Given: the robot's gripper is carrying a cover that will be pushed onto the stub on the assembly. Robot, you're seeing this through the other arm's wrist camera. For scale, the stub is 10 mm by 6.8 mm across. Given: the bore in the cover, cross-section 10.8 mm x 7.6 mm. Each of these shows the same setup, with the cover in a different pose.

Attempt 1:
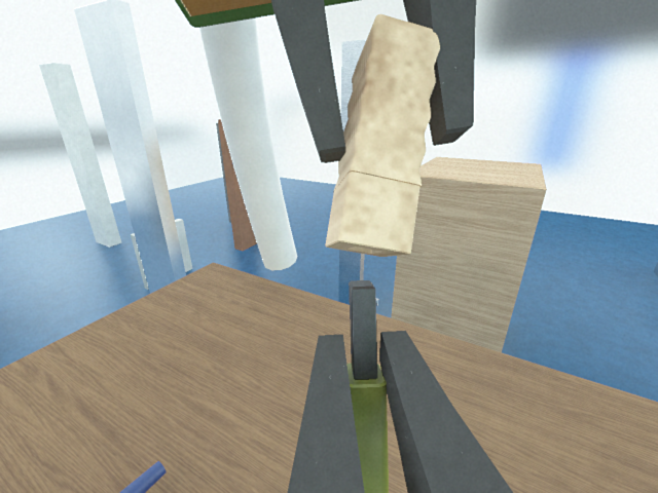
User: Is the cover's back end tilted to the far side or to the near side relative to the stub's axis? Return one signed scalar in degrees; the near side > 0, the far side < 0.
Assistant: -11
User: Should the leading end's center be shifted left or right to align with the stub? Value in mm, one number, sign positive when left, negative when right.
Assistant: 0.9
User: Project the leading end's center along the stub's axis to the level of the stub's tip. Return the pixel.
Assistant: (364, 286)
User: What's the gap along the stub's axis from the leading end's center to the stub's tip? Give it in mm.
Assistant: 10.0 mm

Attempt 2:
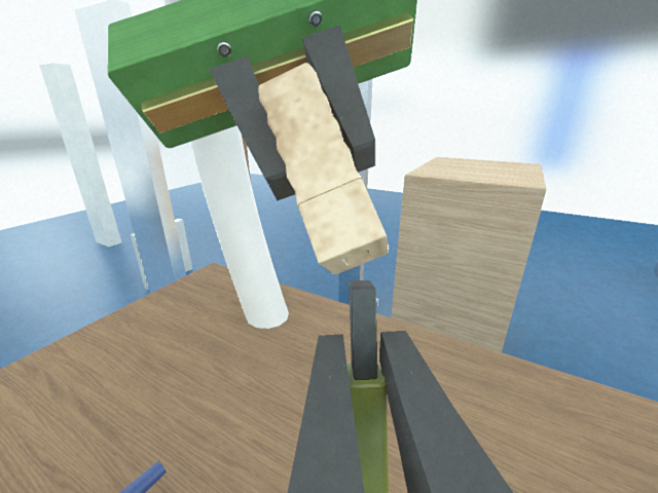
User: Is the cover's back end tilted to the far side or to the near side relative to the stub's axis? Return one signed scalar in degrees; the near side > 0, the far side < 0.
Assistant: -20
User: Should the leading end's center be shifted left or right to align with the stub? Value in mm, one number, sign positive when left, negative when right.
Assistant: -1.0
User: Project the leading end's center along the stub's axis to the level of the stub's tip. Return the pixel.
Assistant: (358, 284)
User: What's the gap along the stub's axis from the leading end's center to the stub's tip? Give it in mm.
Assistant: 7.5 mm

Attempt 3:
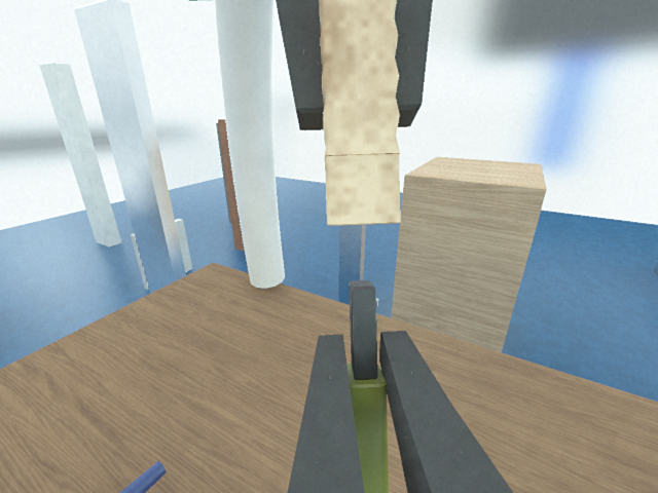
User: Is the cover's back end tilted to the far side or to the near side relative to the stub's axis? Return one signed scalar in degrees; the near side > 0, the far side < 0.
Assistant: 0
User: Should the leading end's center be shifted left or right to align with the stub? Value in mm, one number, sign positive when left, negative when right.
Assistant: 0.0
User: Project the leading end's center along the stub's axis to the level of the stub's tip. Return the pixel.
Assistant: (361, 283)
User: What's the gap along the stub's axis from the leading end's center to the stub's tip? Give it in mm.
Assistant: 17.0 mm

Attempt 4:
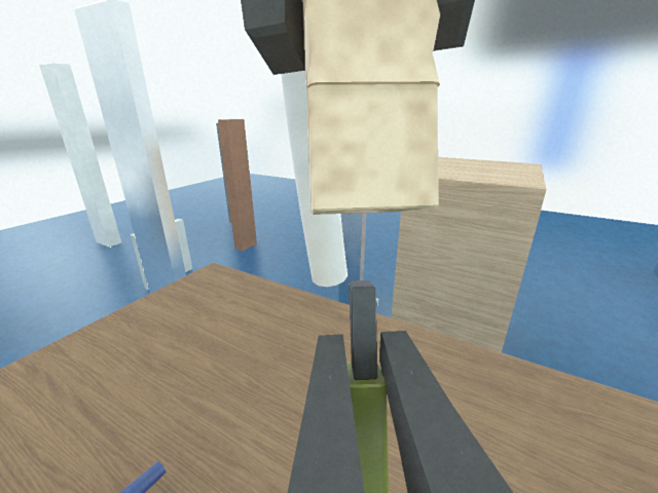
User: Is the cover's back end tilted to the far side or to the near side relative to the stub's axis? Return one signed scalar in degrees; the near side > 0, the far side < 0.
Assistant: 0
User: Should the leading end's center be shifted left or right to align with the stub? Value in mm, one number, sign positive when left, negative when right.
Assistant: 1.1
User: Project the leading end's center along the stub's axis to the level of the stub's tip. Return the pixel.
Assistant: (367, 320)
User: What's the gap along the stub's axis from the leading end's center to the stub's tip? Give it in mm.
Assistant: 19.6 mm

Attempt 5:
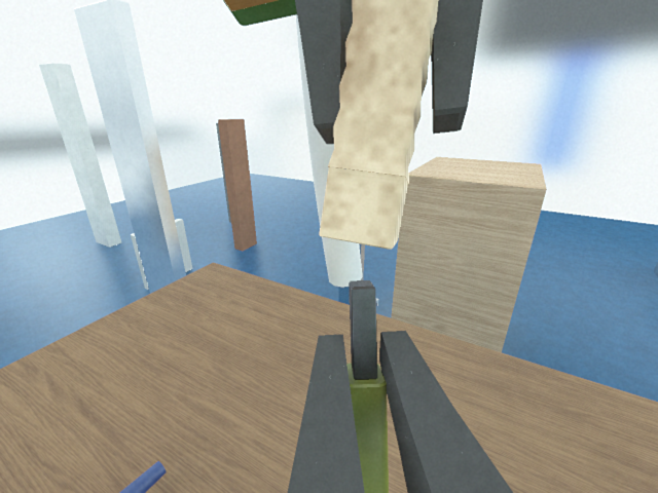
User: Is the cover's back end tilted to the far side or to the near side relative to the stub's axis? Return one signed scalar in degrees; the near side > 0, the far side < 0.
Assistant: 4
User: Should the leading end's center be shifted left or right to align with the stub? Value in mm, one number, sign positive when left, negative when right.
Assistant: 0.3
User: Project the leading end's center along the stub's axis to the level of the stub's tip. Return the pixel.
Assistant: (362, 285)
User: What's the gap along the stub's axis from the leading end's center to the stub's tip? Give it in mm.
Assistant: 13.0 mm
